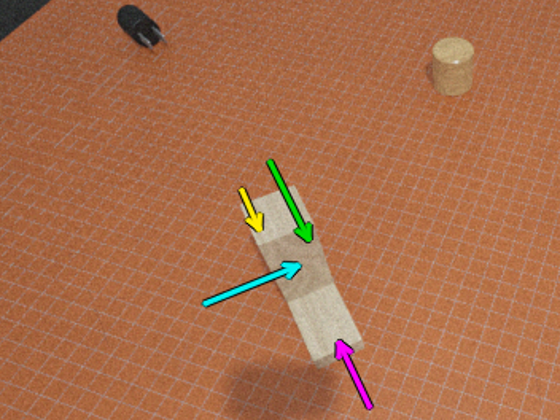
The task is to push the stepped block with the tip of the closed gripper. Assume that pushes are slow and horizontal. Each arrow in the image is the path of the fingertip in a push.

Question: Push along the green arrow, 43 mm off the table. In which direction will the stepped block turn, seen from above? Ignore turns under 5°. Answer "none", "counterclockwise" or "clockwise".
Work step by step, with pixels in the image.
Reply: The push goes from (270, 161) to (308, 239).
In the image, it goes mostly down.
The center of mass is at (299, 267). Projected to the push's height, it's at (293, 251).
The push's line passes right of the center of mass.
Pushing down, right of the center of mass, turns it clockwise.
Answer: clockwise
